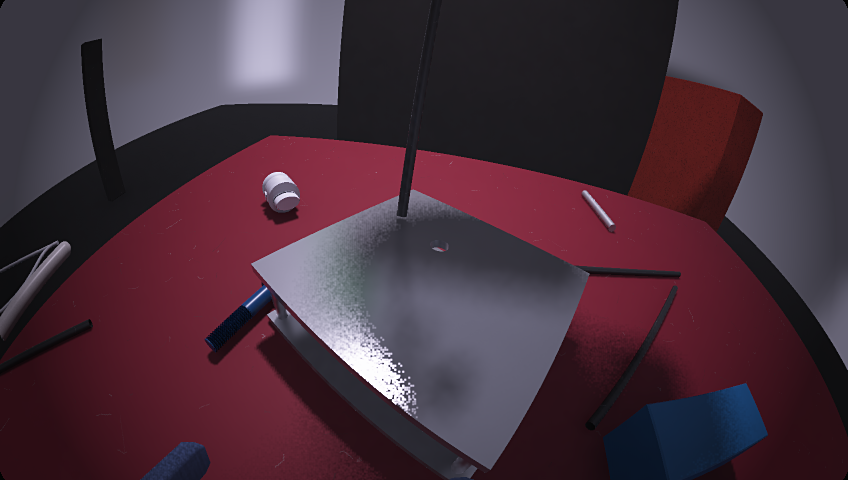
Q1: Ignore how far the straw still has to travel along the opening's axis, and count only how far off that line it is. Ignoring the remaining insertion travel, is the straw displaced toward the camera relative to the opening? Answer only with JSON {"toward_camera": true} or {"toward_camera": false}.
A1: {"toward_camera": false}
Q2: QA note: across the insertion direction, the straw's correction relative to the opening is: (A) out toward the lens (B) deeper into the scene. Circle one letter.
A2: A
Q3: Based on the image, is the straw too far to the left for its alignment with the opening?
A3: Yes
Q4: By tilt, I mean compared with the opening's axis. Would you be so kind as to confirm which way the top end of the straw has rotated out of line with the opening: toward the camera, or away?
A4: Away
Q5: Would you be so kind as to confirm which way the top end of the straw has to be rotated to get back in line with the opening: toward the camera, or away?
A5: Toward
